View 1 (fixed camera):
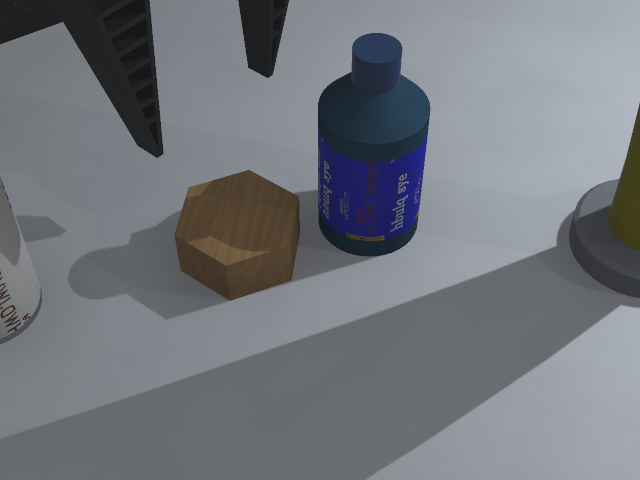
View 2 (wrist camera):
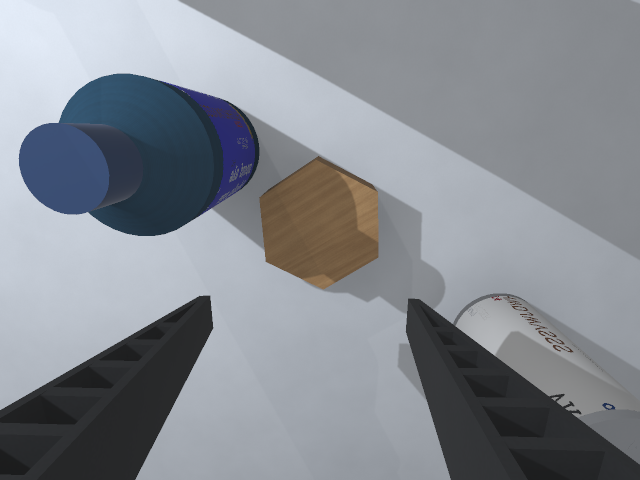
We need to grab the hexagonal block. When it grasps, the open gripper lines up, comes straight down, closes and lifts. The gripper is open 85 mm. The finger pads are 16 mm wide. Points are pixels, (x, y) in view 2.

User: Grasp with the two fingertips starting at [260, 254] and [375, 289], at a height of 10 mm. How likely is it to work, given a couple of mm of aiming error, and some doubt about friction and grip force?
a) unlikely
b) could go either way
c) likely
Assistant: b
